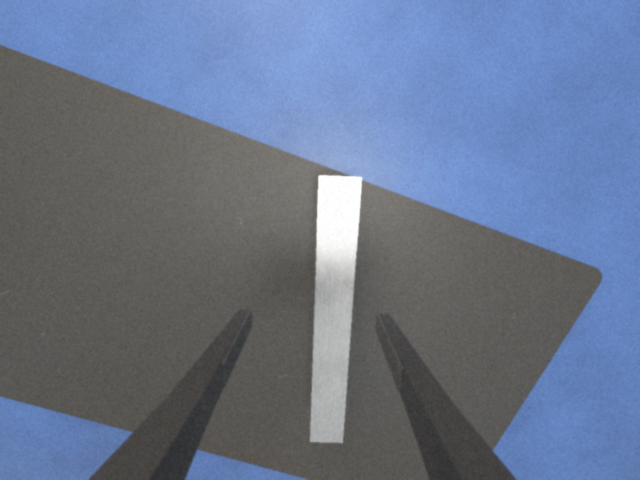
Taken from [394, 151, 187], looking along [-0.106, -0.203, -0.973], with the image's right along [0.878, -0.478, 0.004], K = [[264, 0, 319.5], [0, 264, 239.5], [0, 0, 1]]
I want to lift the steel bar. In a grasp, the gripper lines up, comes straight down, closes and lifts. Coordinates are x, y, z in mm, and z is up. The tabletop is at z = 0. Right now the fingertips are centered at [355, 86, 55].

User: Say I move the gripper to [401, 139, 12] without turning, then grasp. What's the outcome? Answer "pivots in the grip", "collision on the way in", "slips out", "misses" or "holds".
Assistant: pivots in the grip

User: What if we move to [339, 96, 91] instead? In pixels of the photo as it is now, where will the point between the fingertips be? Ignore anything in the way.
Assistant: [267, 363]

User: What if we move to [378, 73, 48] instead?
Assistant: [359, 313]
